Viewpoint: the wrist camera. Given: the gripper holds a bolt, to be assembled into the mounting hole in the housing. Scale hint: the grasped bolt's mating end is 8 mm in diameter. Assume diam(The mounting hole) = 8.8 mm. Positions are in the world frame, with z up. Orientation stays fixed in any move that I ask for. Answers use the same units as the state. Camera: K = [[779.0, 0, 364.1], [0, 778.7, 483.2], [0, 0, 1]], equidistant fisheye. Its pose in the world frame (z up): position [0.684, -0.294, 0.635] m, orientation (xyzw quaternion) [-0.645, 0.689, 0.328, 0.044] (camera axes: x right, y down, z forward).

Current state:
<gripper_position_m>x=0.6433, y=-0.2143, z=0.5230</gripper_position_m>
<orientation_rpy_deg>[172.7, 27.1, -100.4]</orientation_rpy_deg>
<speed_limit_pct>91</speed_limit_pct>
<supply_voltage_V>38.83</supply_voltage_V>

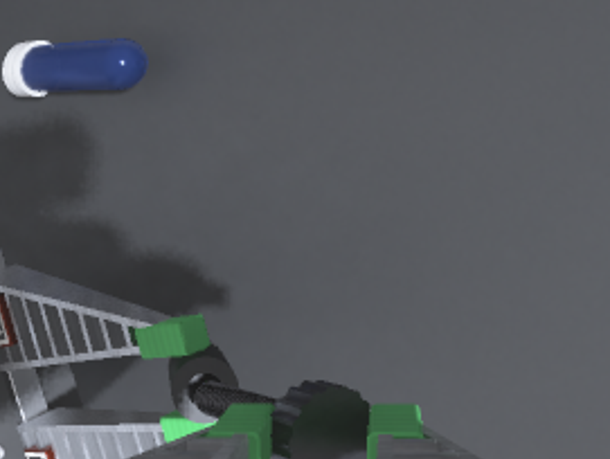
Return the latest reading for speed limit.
91%
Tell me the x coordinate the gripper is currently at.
0.6433
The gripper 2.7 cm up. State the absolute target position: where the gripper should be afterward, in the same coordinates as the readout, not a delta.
x=0.6433, y=-0.2143, z=0.5500
